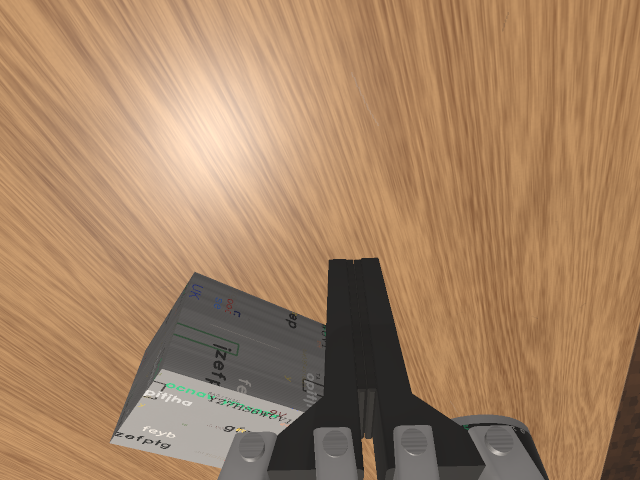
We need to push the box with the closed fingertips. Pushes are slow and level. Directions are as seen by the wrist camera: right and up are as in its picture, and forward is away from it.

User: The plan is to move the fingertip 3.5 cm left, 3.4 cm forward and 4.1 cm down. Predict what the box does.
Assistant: It slides along with almost no turn.

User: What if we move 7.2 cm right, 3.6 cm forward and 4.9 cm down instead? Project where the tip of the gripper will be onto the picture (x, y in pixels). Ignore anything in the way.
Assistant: (528, 399)
